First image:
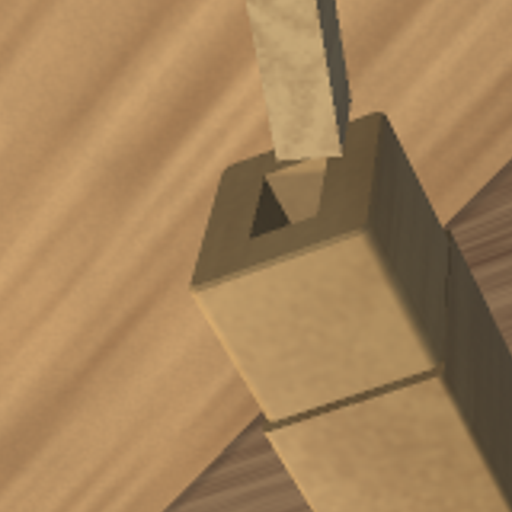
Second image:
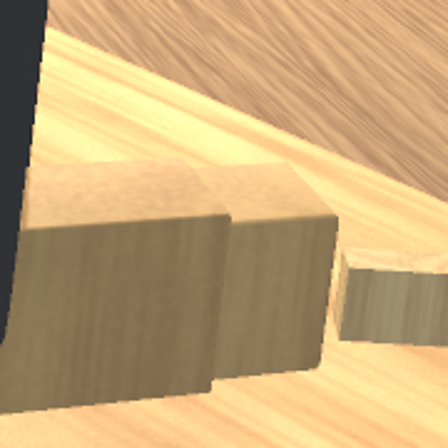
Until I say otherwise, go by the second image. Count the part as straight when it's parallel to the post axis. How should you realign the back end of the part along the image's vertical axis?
Tilt it up

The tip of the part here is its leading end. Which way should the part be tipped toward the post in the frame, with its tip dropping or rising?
dropping

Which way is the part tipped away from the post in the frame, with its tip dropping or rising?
rising

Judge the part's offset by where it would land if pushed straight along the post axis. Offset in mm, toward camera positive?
-1 mm

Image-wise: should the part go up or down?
Down

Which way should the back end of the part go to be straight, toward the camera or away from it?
Away from the camera, by 15°.

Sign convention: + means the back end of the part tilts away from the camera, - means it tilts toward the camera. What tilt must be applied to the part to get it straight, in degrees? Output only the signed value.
+15

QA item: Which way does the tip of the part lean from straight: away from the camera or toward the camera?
The tip leans 15° away from the camera.
